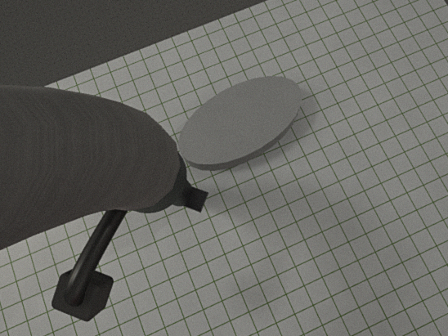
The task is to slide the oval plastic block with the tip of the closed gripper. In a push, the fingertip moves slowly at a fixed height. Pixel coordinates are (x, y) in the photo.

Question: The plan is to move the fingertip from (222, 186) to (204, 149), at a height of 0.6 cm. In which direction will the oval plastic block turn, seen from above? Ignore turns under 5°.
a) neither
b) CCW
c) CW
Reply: c
